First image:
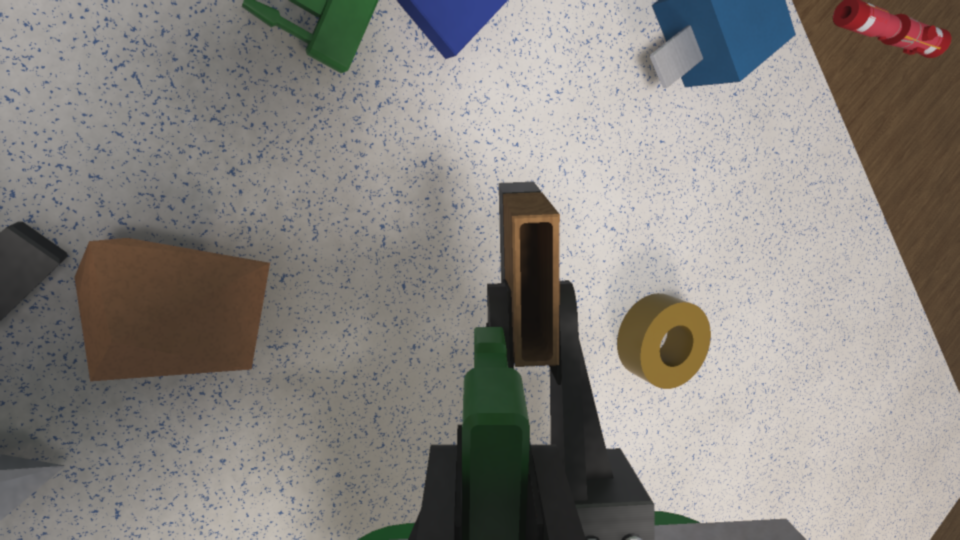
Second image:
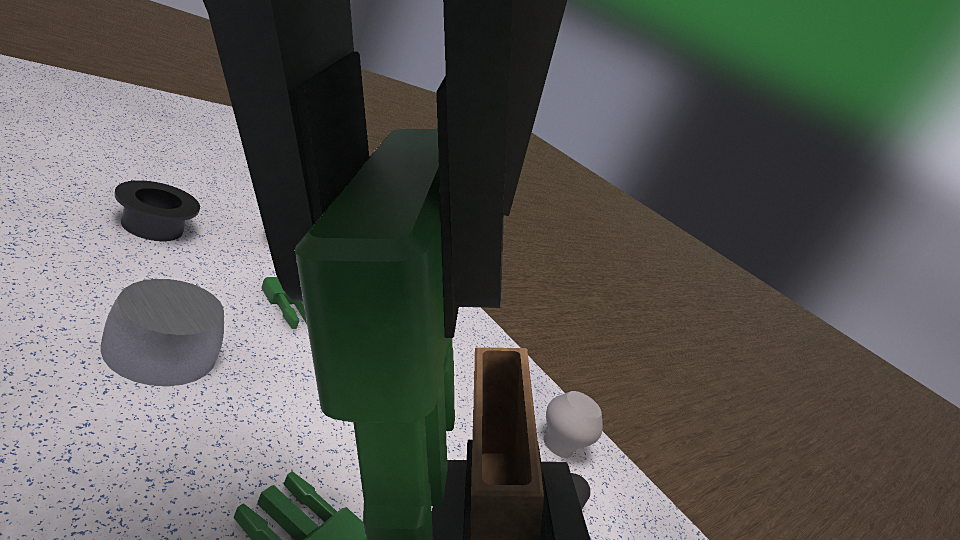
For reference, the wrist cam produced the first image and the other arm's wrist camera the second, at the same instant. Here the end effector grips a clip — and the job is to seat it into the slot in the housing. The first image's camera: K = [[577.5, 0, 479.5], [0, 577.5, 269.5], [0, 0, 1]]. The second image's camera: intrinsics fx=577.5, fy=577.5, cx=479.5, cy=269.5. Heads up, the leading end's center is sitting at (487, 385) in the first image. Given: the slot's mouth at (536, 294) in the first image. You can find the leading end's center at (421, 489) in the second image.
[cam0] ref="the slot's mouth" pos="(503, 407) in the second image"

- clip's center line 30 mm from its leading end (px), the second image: (403, 233)
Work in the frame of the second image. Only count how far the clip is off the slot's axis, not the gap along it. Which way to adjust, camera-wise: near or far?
Far.
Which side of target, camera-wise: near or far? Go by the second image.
Near.
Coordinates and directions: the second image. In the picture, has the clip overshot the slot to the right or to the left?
It has overshot to the left.
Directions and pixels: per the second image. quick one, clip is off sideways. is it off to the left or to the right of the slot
to the left
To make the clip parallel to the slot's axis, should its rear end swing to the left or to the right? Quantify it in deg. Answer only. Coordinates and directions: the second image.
right, 1°
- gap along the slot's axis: 2.6 mm
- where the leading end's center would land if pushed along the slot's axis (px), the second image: (422, 506)
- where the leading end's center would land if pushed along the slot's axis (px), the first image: (487, 378)
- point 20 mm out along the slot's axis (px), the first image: (554, 340)
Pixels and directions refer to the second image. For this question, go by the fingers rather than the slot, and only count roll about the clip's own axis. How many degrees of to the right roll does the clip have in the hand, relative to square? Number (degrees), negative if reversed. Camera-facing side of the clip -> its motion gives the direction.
0
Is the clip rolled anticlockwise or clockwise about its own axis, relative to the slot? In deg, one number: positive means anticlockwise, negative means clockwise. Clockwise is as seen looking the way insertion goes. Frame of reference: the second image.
-3
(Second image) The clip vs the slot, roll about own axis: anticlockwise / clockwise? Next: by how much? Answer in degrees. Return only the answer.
clockwise, 3°
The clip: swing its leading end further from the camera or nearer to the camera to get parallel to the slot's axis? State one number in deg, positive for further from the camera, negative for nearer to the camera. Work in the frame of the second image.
1
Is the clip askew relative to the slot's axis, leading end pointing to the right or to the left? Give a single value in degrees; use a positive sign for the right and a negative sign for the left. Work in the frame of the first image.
1
